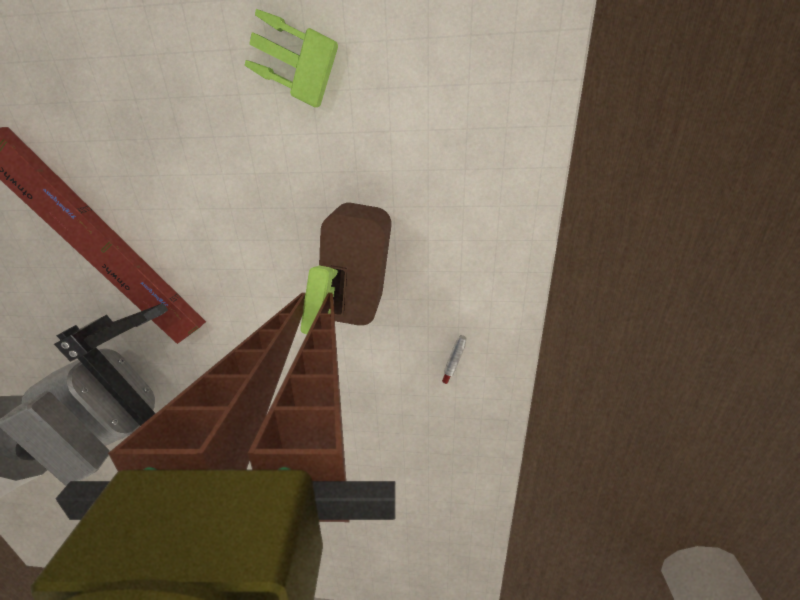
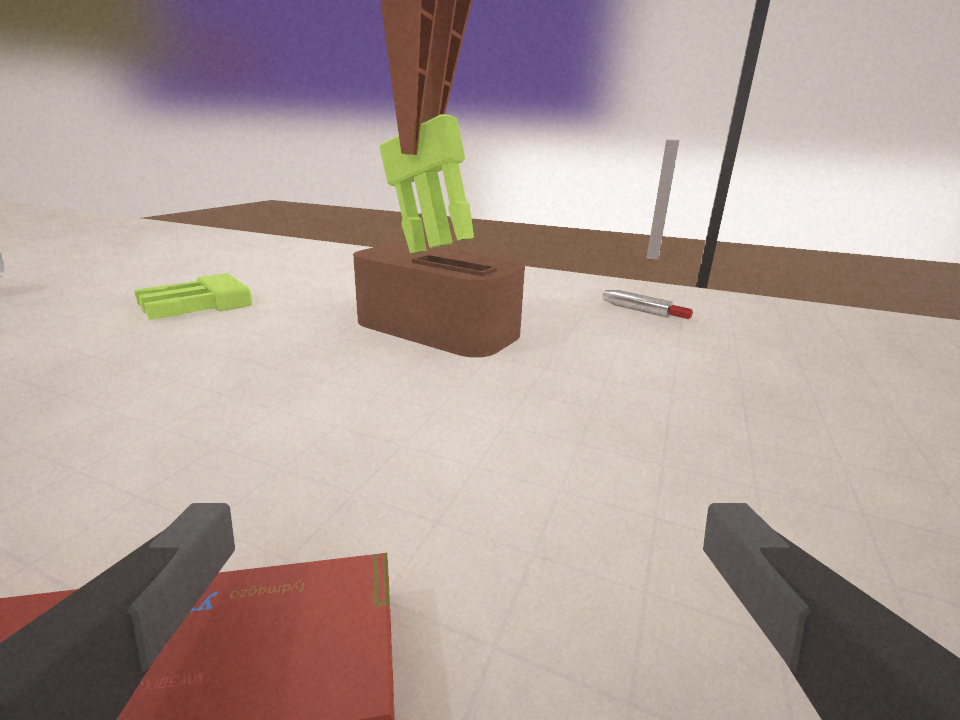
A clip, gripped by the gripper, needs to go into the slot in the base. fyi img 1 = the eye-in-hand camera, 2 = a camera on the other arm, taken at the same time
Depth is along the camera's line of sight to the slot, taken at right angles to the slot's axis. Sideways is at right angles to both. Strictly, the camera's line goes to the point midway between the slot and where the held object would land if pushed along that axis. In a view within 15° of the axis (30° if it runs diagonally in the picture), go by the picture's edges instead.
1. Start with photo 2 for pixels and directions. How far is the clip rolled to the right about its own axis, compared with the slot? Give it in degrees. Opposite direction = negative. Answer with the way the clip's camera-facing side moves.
-2
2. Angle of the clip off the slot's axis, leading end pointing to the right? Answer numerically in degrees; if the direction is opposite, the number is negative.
13
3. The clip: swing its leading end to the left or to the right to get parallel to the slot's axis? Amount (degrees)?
left, 13 deg
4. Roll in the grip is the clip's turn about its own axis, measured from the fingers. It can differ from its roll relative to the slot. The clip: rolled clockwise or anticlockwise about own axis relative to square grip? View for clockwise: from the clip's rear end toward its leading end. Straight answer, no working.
clockwise
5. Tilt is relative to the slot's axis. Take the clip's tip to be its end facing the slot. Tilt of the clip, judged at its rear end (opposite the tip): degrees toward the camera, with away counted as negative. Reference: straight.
-16°
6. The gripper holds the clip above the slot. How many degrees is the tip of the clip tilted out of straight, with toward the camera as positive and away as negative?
+16°
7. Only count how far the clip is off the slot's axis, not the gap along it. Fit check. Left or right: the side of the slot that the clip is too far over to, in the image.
Left
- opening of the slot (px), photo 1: (336, 292)
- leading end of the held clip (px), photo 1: (328, 291)
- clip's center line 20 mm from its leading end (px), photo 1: (322, 295)
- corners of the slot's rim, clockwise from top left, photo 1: (331, 268), (345, 270), (341, 315), (328, 312)
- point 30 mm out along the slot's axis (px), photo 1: (323, 313)
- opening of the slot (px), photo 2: (453, 262)
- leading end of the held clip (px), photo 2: (441, 245)
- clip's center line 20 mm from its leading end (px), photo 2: (430, 197)
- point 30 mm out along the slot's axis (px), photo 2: (454, 189)
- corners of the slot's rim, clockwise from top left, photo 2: (415, 258), (428, 255), (493, 266), (481, 271)
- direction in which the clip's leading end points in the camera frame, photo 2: [0.21, 0.97, 0.14]
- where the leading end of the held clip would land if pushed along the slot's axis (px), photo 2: (441, 263)
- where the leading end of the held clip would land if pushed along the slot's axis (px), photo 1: (331, 286)
